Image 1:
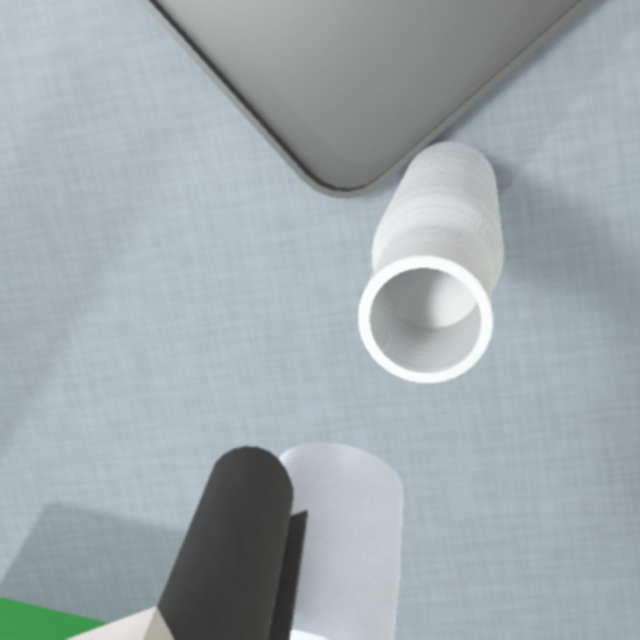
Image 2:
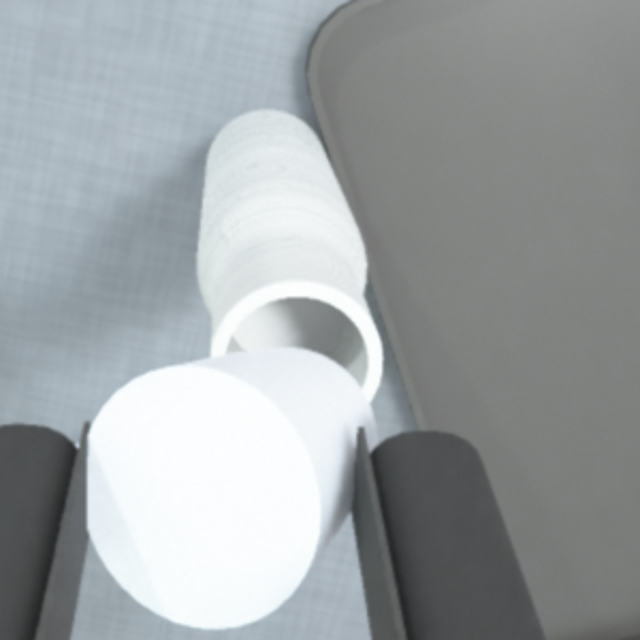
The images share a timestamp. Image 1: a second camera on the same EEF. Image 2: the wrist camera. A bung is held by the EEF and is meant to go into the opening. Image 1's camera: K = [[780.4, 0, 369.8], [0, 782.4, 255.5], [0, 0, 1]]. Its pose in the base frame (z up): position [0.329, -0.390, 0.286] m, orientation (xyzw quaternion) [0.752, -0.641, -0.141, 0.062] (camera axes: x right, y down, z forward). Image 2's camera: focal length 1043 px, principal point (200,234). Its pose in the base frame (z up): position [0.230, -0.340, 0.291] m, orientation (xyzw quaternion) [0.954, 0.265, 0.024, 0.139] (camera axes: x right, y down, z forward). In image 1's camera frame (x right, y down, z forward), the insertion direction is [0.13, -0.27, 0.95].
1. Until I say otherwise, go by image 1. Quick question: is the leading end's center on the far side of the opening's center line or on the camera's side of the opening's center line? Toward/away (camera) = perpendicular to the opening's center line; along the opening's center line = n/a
far side

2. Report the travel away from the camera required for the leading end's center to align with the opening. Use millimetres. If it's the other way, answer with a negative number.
-9.6

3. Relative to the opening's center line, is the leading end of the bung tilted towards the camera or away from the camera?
towards

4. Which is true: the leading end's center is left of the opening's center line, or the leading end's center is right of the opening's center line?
left

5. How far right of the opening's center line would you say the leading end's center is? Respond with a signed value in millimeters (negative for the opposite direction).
-7.5
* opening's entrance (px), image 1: (424,321)
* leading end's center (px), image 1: (339,481)
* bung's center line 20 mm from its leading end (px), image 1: (308,618)
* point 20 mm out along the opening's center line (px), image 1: (417,362)
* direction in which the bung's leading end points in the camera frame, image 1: [0.17, -0.67, 0.73]
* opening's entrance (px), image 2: (296,364)
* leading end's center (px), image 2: (292,433)
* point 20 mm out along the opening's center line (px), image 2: (305,422)
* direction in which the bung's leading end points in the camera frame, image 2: [0.41, -0.04, 0.91]
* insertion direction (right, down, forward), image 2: [0.03, -0.28, 0.96]
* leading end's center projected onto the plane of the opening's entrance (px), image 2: (275,293)
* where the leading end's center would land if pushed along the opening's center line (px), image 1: (378,355)

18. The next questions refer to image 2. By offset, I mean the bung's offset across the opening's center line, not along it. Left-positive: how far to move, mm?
-1.7 mm

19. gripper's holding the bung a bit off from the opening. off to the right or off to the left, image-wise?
to the left
